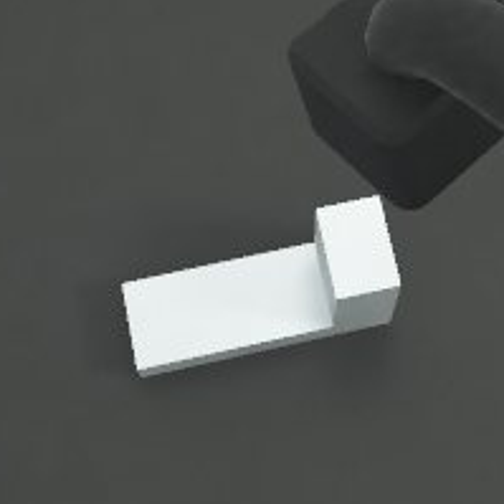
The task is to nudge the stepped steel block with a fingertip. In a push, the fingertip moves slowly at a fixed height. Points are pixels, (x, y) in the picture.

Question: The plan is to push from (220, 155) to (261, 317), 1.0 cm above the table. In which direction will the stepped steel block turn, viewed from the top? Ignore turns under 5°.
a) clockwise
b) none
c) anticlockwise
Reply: c

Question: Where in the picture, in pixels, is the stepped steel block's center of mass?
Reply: (295, 287)
